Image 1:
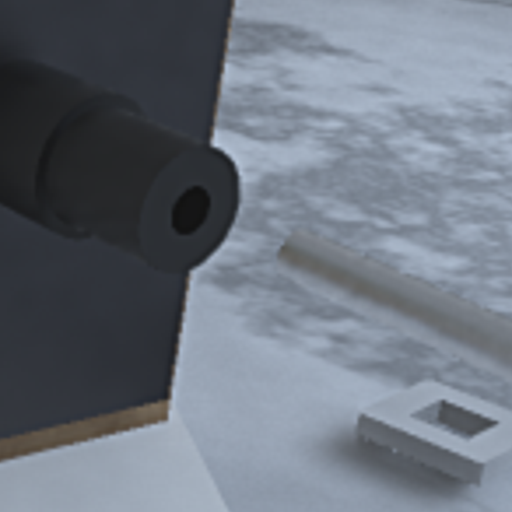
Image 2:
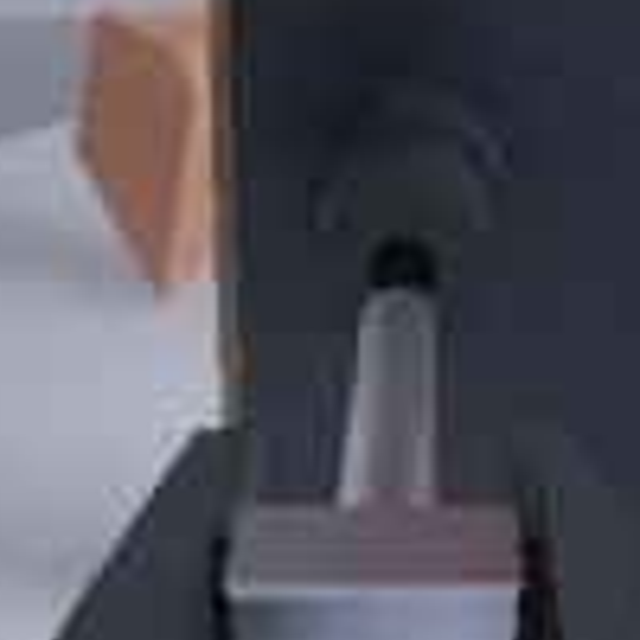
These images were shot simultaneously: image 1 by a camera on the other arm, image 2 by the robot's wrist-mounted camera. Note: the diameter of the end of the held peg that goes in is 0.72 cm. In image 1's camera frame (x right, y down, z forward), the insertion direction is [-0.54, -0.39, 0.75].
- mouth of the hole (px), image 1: (190, 211)
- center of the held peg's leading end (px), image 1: (291, 251)
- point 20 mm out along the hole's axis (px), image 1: (289, 256)
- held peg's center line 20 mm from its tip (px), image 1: (404, 302)
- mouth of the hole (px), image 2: (402, 269)
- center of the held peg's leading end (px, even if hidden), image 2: (399, 320)
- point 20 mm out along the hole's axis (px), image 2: (399, 327)
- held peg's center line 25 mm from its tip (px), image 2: (393, 410)
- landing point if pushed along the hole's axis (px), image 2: (403, 263)
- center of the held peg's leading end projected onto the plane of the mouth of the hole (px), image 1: (191, 206)
